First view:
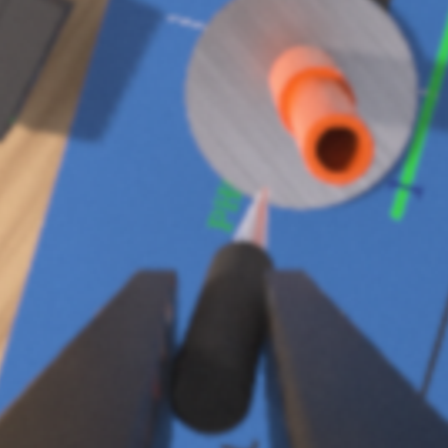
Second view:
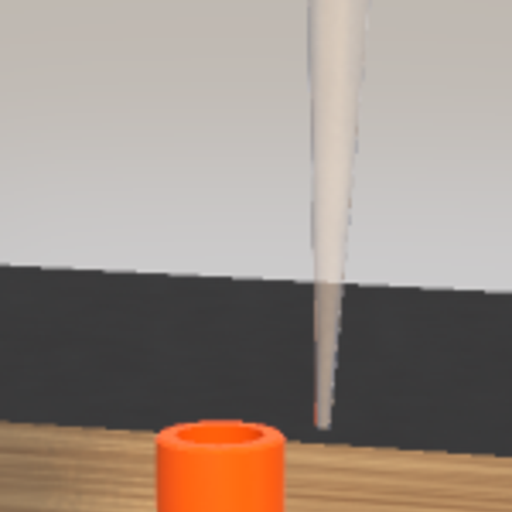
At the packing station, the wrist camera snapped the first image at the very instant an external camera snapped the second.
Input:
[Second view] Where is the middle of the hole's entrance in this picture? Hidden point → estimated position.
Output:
x=219, y=434
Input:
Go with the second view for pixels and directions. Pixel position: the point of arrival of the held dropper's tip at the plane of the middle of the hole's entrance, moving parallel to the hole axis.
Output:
x=323, y=459
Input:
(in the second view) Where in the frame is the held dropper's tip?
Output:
x=323, y=426
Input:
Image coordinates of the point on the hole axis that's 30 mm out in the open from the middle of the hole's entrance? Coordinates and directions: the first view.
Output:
x=358, y=189
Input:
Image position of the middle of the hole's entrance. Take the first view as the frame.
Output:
x=338, y=149
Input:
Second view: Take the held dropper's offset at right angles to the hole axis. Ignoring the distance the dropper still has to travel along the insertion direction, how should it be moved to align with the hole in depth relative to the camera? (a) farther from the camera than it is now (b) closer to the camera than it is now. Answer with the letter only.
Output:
a
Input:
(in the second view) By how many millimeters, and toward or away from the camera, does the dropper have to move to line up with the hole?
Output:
10.7 mm away from the camera.
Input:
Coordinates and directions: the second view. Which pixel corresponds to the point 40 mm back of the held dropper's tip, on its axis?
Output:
x=338, y=10
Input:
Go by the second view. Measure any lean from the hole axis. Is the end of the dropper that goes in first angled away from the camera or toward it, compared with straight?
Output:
away
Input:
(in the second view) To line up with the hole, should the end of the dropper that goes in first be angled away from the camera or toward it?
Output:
toward
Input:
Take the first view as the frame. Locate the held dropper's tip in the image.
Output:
x=264, y=190
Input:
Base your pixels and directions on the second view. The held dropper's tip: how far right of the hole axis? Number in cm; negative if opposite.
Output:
1.01
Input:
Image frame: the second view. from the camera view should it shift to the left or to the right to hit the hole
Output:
to the left
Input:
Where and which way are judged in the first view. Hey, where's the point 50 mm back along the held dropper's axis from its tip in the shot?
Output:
x=240, y=278
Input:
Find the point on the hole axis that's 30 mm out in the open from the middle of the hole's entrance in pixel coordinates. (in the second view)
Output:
x=218, y=131
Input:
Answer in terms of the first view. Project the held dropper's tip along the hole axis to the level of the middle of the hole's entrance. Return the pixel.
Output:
x=264, y=186
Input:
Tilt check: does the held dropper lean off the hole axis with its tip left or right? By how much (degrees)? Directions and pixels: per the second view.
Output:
Left, 2°
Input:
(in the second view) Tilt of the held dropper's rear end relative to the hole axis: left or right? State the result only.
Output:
Right
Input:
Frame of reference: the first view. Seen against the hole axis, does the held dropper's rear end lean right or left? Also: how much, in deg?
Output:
Left, 6°
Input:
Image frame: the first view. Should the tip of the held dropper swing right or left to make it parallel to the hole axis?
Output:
Left
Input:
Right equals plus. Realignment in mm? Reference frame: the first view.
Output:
13.2 mm
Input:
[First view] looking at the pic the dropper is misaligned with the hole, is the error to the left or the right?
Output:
to the left
